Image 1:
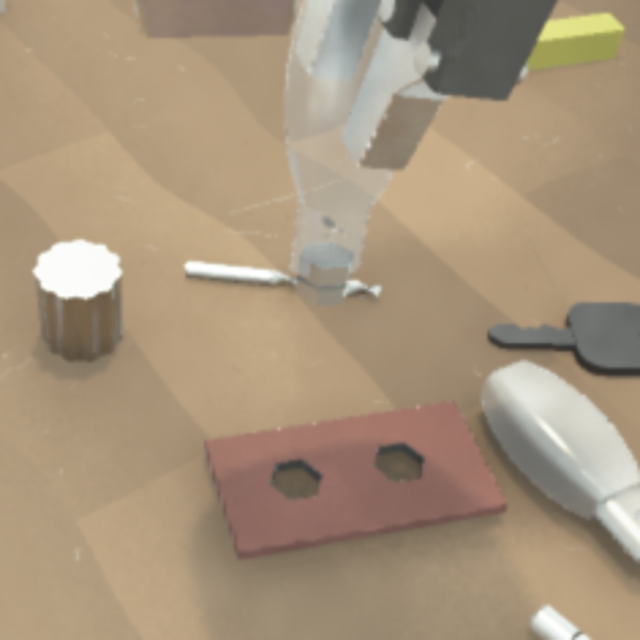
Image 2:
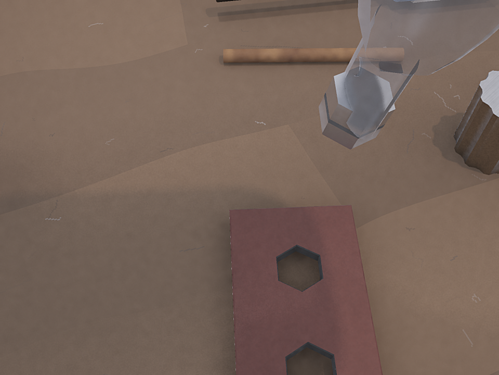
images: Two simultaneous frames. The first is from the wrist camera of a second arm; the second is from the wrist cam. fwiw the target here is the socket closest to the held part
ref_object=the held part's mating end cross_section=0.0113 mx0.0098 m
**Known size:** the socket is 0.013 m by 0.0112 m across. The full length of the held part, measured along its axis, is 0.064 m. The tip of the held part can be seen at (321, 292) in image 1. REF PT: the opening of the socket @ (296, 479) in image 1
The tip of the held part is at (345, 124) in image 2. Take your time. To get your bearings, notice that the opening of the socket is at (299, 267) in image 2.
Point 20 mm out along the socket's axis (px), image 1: (305, 425)
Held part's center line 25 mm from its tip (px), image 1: (338, 177)
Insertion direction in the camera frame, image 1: [-0.03, 0.63, 0.78]
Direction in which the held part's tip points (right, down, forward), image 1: [-0.05, 0.77, 0.64]
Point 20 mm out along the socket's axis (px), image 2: (307, 229)
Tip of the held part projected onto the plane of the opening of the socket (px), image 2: (310, 267)
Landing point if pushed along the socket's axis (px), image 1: (292, 469)
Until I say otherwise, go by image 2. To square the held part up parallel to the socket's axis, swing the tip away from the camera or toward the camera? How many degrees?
0 degrees
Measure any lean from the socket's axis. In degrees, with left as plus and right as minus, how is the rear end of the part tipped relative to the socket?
-11°
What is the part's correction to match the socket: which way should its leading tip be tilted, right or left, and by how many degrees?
Right, 11 degrees
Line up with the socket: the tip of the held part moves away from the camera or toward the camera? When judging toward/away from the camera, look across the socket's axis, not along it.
Toward
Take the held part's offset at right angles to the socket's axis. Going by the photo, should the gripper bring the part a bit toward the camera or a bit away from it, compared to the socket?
A bit toward the camera, 0.9 mm.
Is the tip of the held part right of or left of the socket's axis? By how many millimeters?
2.9 mm right
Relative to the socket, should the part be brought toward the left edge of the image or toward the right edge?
It should be brought toward the left edge.
